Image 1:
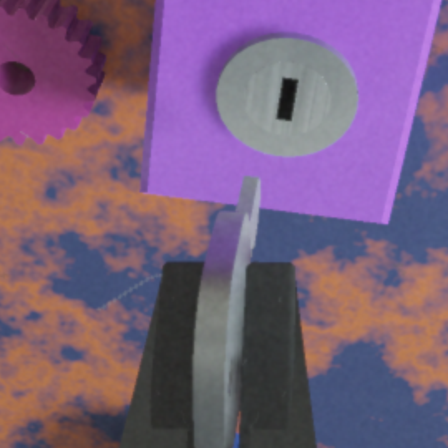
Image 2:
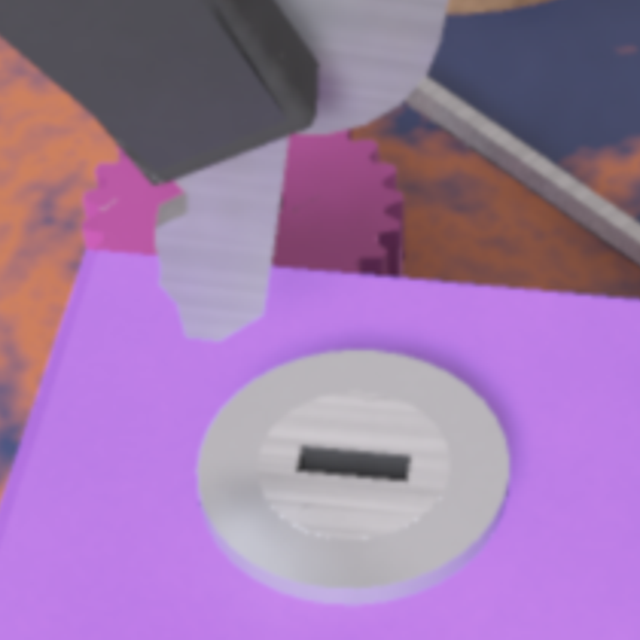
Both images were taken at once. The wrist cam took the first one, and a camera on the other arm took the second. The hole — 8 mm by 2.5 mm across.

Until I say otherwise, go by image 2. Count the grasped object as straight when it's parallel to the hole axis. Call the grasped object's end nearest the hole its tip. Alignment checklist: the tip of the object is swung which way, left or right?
left
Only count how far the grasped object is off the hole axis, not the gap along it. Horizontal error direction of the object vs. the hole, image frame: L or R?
L
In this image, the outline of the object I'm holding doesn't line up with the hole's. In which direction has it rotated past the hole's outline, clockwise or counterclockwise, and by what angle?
Counterclockwise, 7.4°.
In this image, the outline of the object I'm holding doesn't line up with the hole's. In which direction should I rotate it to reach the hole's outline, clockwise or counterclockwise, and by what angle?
Clockwise, 7.4°.
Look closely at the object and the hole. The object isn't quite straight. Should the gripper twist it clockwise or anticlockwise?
clockwise
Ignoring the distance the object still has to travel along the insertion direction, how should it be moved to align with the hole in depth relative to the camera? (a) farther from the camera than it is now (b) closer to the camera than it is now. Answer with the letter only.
b
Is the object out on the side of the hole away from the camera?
Yes
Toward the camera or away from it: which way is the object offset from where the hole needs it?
Away
